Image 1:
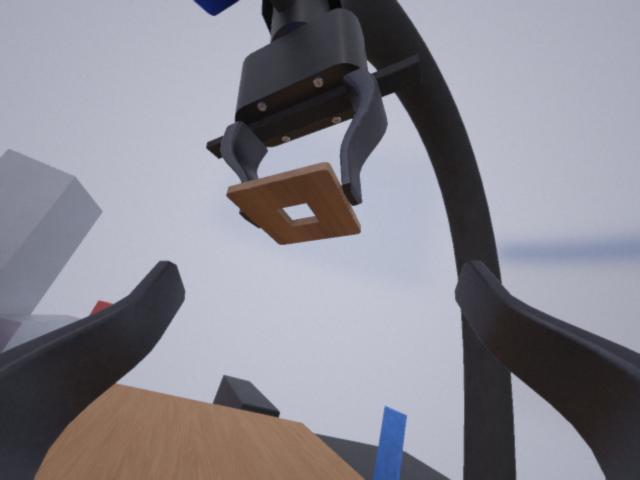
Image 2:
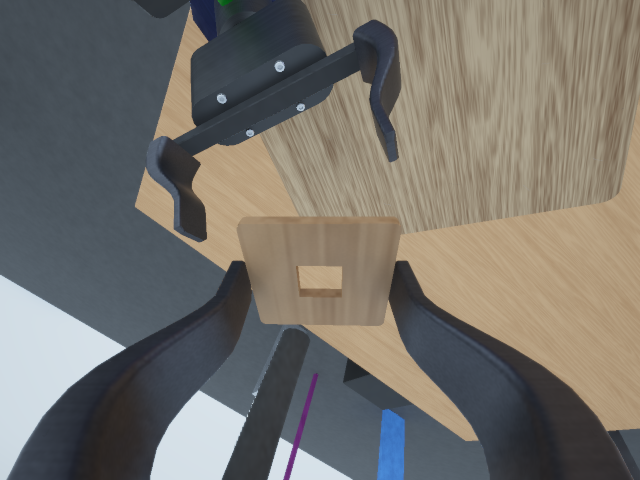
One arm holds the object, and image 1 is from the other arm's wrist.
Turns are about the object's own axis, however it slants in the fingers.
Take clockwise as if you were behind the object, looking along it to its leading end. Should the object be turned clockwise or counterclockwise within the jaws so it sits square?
Clockwise

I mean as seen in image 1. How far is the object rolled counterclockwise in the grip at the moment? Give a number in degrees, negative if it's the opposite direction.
-2

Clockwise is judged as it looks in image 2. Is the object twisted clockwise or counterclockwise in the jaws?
Counterclockwise
